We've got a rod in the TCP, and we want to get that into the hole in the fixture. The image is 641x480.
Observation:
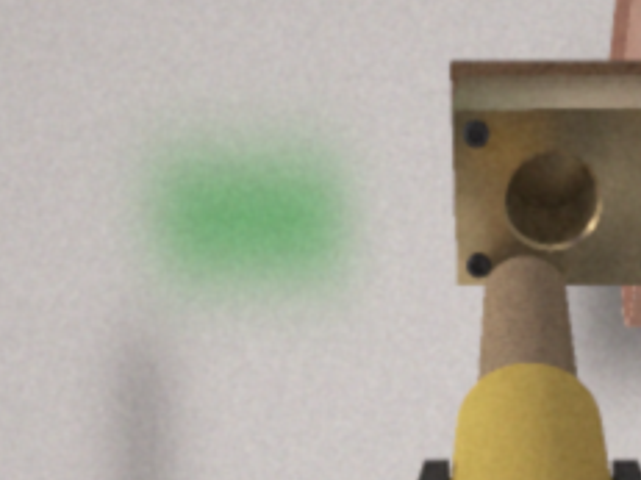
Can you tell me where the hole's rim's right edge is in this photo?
[598, 197]
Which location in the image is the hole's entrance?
[551, 201]
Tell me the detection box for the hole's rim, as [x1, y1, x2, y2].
[505, 155, 597, 246]
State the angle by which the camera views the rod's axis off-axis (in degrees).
21
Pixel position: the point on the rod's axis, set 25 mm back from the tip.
[526, 336]
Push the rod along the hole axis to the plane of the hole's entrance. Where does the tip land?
[524, 282]
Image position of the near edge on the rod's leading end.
[522, 259]
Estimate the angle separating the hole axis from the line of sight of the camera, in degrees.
17
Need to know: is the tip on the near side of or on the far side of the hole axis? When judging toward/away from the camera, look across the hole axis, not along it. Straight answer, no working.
Far side
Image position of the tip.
[525, 294]
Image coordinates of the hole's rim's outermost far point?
[554, 246]
